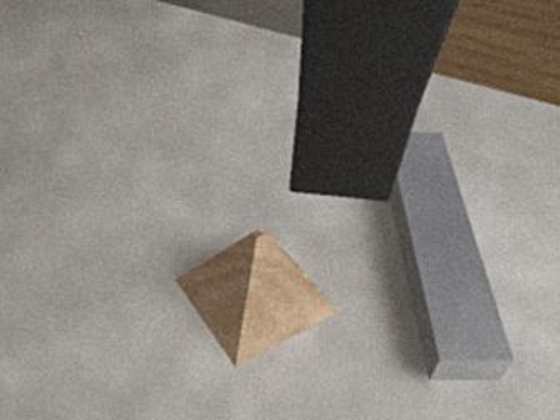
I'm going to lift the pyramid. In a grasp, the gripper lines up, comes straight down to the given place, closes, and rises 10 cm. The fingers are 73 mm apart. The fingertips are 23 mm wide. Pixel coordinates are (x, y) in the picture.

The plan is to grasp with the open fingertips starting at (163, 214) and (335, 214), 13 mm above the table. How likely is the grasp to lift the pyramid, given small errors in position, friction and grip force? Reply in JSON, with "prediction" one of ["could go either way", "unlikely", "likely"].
{"prediction": "unlikely"}
